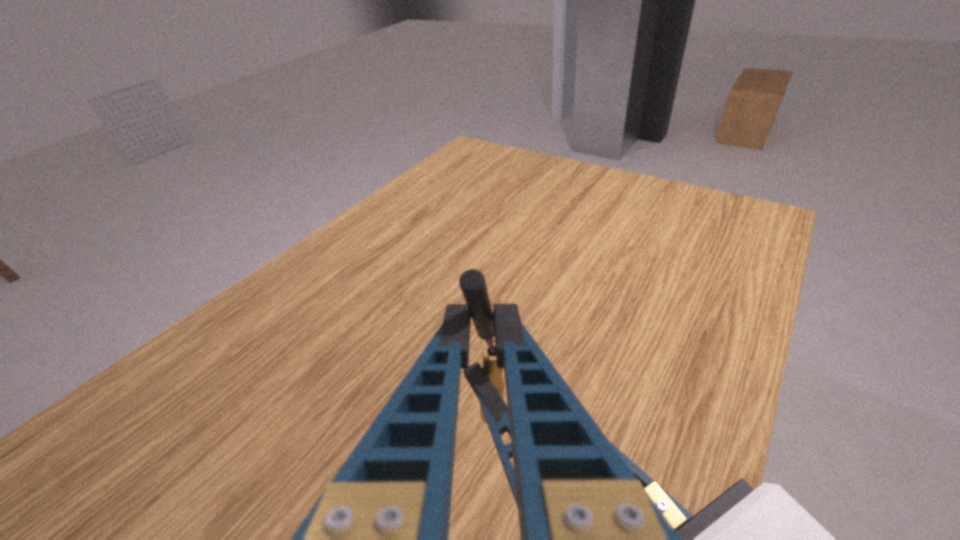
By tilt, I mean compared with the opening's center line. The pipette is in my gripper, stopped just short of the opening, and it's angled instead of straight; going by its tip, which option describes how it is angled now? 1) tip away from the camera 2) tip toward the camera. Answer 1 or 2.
1
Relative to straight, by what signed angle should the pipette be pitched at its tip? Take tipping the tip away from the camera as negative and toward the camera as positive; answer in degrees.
+13°
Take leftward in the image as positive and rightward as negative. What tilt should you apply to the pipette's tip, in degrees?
5°
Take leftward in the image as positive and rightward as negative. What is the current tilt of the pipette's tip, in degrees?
-5°
